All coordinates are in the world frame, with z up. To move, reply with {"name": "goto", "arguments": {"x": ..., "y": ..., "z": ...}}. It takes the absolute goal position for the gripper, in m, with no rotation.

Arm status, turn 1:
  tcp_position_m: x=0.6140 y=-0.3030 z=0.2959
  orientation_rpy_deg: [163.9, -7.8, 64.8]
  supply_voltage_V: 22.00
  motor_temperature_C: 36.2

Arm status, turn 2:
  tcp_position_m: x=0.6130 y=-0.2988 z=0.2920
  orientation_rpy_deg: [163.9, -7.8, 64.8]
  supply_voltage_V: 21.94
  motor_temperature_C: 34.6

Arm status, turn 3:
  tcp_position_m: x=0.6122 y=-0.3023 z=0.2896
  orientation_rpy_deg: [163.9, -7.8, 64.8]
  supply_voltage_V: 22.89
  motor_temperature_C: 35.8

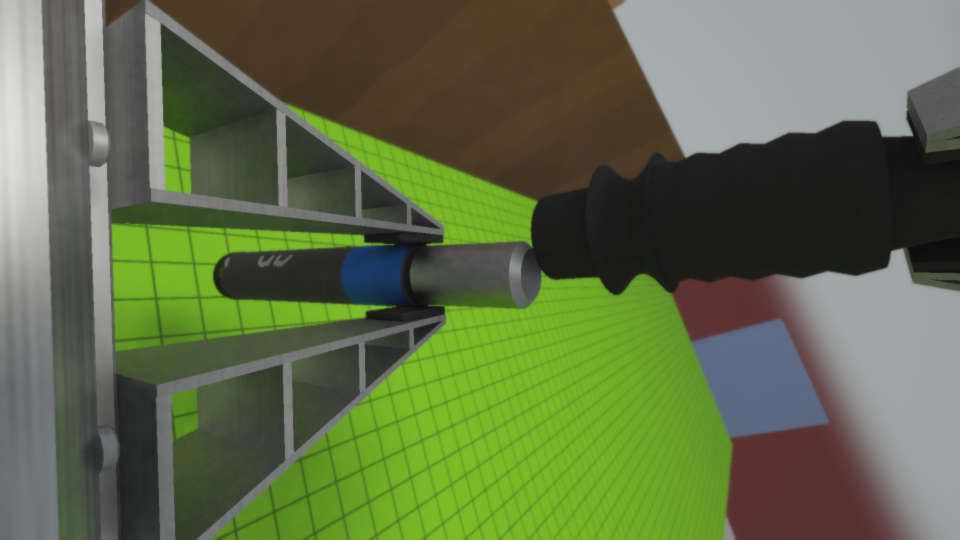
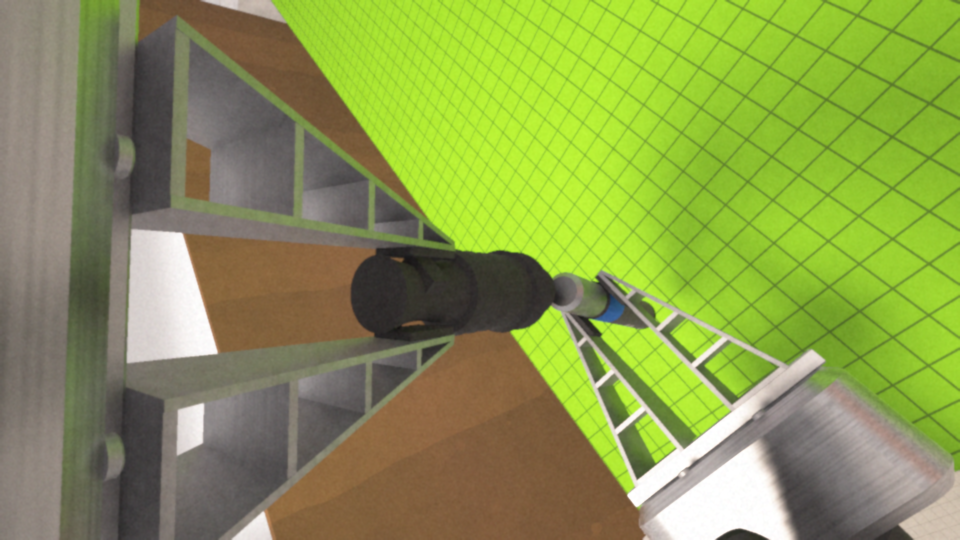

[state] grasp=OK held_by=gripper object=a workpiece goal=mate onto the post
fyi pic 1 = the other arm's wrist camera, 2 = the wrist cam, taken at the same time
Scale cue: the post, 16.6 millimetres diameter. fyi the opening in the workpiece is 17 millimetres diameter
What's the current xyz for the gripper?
x=0.6122 y=-0.3023 z=0.2896

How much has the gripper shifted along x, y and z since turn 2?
x=-0.0008 y=-0.0035 z=-0.0024
